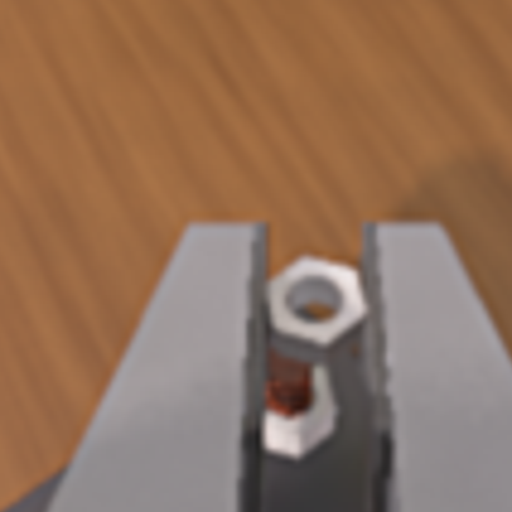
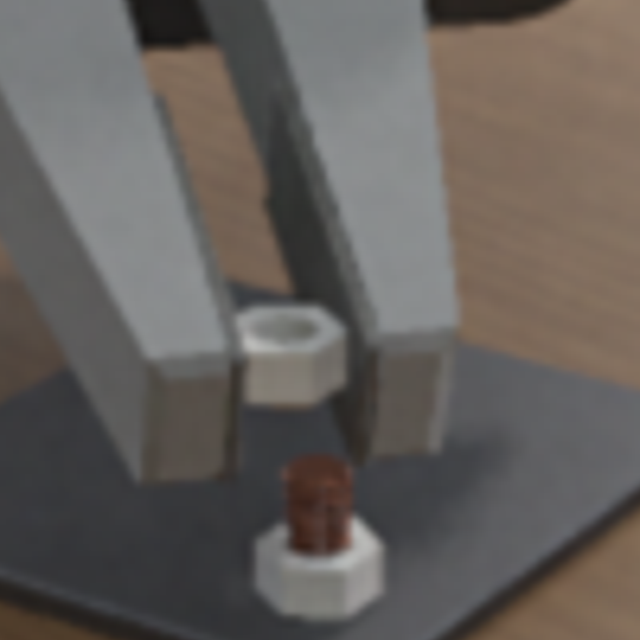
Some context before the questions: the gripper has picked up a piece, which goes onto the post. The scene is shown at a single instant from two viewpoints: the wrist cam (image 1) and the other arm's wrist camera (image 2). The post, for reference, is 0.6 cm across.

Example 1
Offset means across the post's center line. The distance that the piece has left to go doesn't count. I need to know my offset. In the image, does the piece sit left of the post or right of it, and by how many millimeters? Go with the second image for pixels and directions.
Left of it, 3.0 mm
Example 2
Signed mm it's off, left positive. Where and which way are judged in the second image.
3.0 mm
